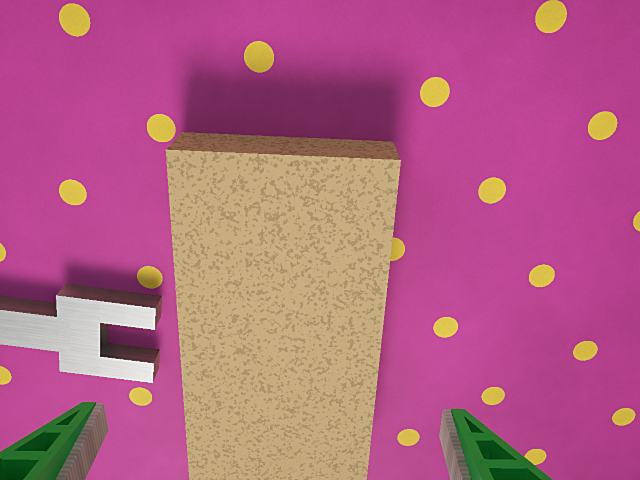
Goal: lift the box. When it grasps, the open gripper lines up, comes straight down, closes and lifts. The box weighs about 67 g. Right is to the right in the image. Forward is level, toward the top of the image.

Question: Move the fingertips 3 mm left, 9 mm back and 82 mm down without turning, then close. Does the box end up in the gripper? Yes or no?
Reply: Yes

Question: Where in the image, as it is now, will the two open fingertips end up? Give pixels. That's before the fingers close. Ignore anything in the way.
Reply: (176, 283) and (390, 287)
